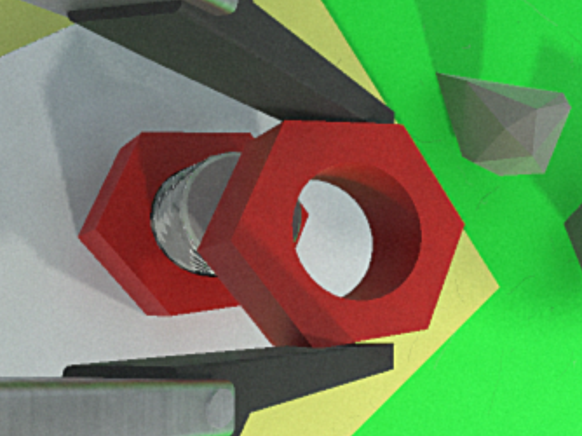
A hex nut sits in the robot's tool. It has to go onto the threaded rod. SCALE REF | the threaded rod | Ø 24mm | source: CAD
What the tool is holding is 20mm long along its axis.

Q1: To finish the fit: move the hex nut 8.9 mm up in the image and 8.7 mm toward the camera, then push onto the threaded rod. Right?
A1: Yes. It's already straight, so go ahead.

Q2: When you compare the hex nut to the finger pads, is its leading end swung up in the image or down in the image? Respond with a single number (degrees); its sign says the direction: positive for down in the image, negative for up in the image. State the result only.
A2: 0.6

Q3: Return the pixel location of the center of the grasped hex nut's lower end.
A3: (315, 241)

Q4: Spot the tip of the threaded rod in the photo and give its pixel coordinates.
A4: (246, 210)

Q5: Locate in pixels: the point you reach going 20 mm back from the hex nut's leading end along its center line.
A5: (359, 231)

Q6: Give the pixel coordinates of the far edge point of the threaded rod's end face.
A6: (297, 199)

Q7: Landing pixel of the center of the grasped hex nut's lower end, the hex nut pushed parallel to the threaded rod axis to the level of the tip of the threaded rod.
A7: (300, 244)

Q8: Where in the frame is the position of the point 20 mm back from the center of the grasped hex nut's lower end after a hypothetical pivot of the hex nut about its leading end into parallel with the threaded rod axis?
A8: (363, 233)

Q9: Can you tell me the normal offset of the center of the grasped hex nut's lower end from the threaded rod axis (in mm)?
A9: 12.5 mm
